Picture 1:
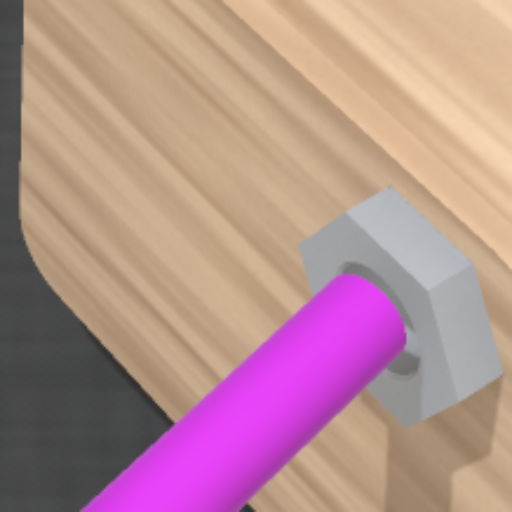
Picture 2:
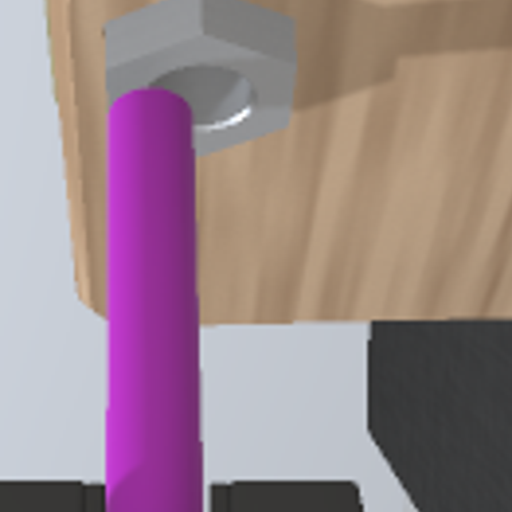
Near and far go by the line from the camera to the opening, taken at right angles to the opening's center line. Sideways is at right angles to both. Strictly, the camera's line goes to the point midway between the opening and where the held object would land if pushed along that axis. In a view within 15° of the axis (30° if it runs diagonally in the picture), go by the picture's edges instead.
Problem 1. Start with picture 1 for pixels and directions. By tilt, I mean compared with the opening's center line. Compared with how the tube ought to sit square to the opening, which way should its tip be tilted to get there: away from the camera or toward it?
Toward it
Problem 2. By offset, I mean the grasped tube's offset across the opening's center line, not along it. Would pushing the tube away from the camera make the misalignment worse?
No
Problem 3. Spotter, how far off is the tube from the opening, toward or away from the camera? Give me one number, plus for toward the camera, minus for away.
+5.0 mm
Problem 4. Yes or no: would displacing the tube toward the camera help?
No
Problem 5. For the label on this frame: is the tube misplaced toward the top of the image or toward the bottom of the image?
Top
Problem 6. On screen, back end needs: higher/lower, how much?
Higher, 10°
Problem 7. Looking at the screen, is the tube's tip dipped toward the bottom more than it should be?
No
